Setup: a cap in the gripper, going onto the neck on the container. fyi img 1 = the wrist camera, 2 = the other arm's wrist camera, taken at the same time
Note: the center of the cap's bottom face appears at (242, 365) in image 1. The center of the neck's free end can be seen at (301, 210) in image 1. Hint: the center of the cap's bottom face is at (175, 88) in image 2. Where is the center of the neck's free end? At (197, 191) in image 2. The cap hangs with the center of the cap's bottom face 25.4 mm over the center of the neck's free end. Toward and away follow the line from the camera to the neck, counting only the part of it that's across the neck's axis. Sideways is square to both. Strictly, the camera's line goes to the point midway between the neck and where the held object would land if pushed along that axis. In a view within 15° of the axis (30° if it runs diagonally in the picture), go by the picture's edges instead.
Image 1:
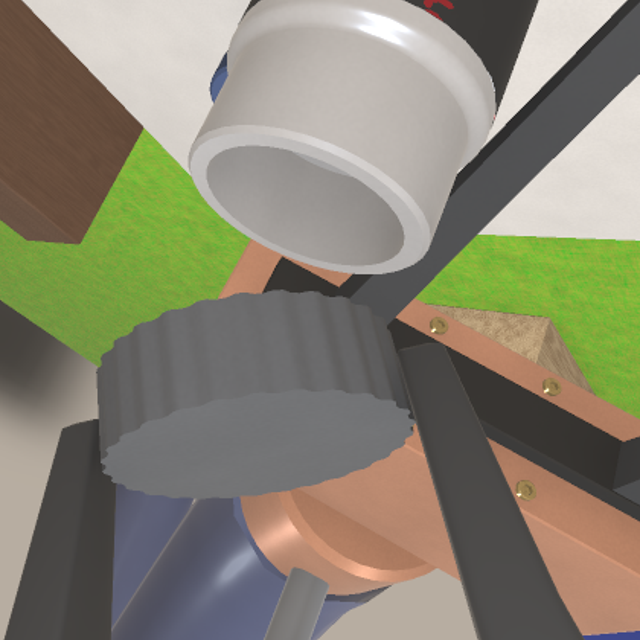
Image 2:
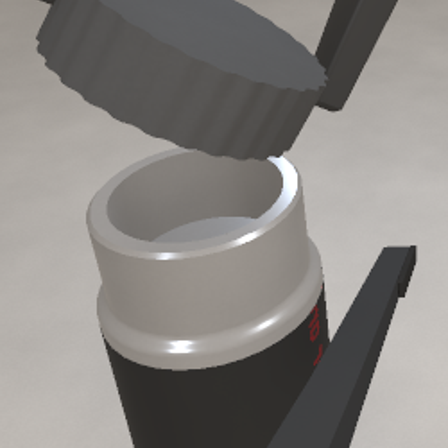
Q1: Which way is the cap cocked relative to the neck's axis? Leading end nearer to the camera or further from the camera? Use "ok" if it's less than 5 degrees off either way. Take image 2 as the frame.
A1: ok
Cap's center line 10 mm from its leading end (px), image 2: (200, 39)
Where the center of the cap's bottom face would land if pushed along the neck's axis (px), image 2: (197, 207)

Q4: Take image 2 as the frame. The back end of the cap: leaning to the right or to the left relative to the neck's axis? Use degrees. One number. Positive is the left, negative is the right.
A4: -32.7

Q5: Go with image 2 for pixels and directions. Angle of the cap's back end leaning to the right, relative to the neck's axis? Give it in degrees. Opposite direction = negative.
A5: 32.7
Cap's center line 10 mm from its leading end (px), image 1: (253, 427)
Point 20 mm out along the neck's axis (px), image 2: (181, 101)

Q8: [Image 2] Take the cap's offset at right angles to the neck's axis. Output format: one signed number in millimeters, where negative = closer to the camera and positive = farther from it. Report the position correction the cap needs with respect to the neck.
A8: 5.5

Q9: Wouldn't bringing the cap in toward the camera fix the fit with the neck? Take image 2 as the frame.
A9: No
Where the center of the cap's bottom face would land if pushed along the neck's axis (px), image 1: (304, 227)
